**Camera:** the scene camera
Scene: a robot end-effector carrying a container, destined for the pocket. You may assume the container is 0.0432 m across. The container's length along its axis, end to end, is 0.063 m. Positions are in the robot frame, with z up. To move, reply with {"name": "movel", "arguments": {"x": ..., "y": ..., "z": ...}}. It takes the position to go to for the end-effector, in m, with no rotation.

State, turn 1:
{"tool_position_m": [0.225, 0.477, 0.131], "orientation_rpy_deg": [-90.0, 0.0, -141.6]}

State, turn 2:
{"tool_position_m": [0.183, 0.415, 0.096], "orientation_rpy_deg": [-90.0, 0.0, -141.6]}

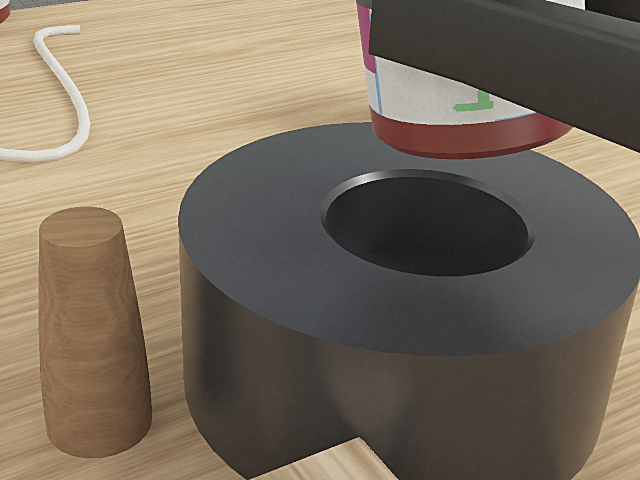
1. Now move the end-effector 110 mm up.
{"name": "movel", "arguments": {"x": 0.183, "y": 0.415, "z": 0.206}}

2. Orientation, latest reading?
[-90.0, 0.0, -141.6]
